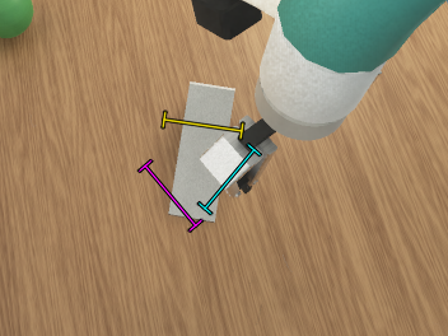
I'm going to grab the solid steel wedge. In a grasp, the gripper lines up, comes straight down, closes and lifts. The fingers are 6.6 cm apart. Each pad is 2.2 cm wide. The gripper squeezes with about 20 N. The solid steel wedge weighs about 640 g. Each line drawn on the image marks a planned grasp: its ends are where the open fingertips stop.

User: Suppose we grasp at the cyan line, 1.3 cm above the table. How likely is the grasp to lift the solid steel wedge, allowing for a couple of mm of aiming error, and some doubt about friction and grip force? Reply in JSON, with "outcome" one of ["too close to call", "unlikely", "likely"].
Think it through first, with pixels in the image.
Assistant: Open fingertips: (204, 208) and (254, 149)
Way in: clear.
The fingers overlap it by 0.5 cm from their tips.
They meet a corner or a slope.
That's too steep for friction to hold.
Answer: {"outcome": "unlikely"}
